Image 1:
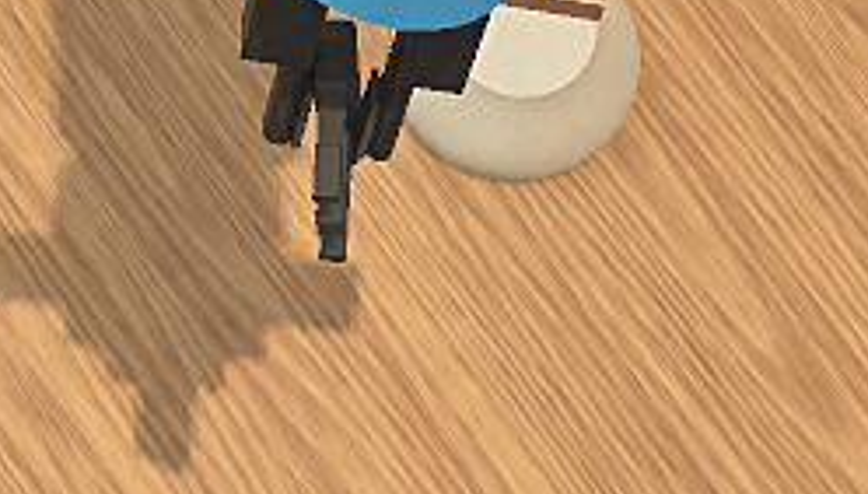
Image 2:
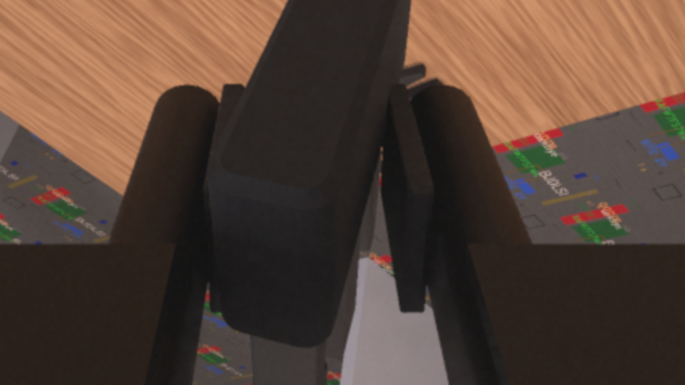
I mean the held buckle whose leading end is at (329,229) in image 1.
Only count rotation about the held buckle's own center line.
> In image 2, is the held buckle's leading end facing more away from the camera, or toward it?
Away
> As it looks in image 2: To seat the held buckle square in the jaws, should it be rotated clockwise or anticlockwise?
Anticlockwise
